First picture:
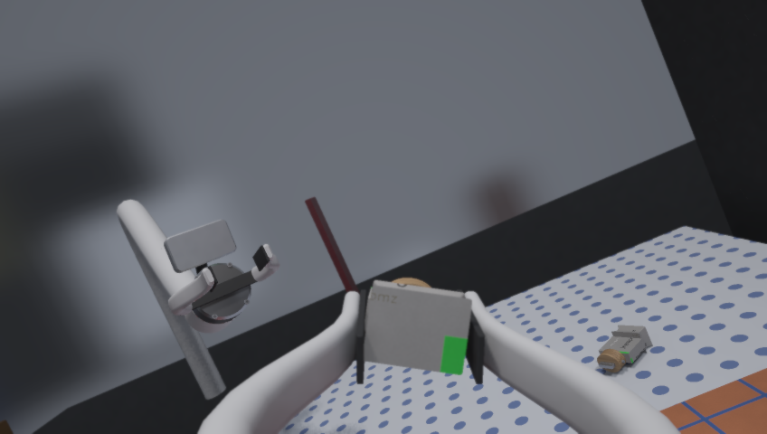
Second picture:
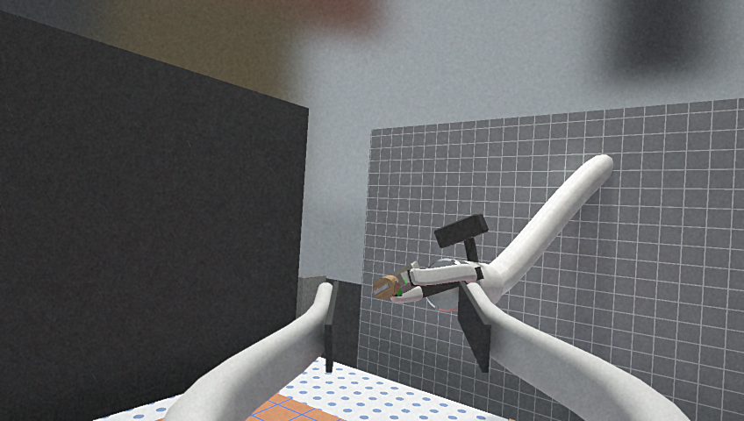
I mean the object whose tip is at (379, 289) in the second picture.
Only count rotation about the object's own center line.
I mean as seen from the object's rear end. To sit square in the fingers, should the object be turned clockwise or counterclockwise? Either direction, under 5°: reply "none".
counterclockwise
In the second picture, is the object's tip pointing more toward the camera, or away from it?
toward
